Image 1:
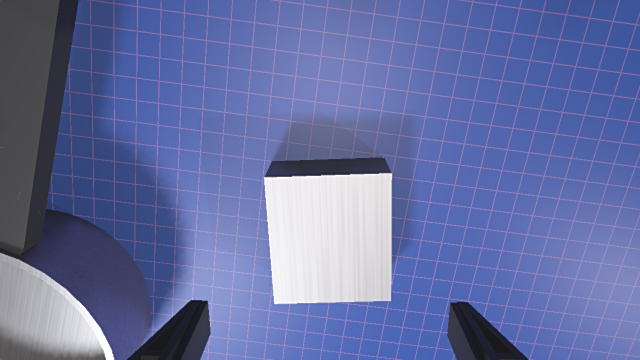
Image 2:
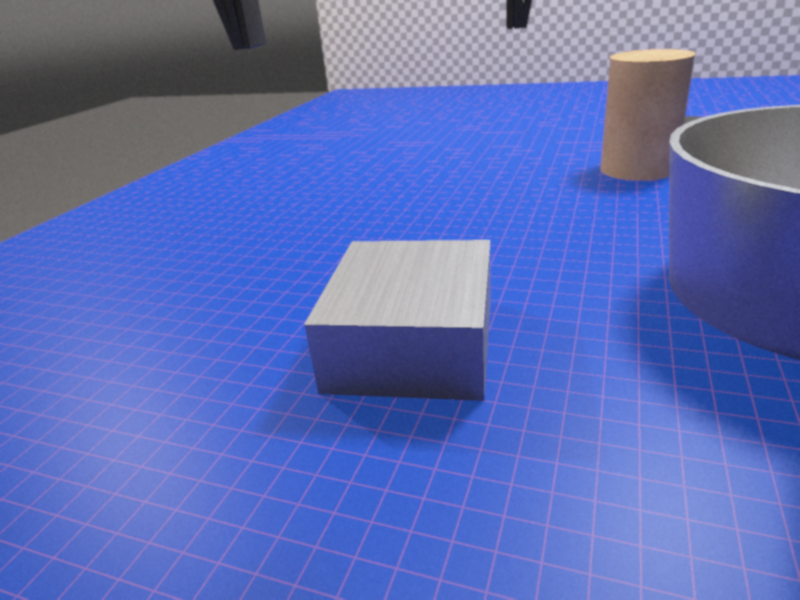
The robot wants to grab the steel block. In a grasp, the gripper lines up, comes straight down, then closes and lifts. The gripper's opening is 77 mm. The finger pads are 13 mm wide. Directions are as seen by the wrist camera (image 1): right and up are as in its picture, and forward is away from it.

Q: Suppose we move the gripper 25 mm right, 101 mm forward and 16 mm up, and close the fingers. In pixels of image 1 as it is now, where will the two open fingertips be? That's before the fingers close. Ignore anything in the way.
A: [299, 231] and [441, 231]

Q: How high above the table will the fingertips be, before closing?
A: 19 mm

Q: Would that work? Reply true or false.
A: false
